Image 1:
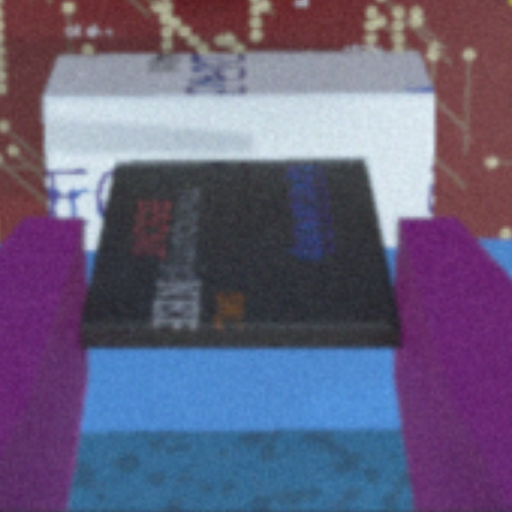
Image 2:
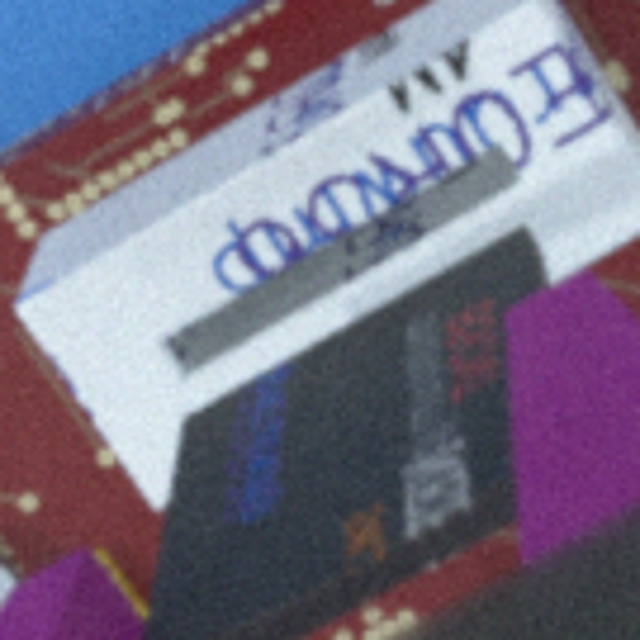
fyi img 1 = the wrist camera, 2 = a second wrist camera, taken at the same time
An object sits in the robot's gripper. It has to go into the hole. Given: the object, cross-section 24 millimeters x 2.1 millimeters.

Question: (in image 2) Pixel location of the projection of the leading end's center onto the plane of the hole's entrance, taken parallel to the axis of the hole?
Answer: (361, 295)
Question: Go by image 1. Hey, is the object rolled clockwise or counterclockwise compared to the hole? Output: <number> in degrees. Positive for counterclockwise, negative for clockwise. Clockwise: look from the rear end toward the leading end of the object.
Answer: -1
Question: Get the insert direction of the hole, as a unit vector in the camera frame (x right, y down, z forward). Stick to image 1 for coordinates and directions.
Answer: [0.00, -0.27, 0.96]
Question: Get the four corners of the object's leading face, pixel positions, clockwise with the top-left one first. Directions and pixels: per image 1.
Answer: (113, 165), (368, 165), (367, 186), (114, 186)
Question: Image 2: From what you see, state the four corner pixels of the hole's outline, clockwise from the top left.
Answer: (162, 342), (501, 143), (525, 182), (187, 378)
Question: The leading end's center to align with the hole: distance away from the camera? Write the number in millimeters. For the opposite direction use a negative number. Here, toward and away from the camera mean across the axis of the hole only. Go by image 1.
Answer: 2
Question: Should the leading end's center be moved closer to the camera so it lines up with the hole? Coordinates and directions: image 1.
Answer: no
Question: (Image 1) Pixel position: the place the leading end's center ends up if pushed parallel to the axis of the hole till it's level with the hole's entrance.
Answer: (240, 151)
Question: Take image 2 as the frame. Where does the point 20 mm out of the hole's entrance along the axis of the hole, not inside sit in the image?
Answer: (339, 389)
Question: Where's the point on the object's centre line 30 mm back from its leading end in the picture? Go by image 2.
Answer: (359, 566)
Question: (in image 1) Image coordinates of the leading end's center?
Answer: (240, 175)
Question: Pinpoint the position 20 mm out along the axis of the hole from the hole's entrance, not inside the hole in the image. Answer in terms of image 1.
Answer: (239, 261)
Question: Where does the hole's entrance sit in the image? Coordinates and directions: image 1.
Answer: (239, 174)
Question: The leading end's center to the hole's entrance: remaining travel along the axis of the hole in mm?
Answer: 6 mm
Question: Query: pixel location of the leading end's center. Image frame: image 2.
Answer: (360, 333)
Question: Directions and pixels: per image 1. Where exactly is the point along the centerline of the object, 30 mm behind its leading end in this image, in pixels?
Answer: (240, 325)
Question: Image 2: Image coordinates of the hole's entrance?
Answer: (342, 262)
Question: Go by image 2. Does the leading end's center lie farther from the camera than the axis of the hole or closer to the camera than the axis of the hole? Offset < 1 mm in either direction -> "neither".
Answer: farther
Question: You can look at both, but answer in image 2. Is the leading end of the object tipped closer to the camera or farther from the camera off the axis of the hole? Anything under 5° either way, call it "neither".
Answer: neither
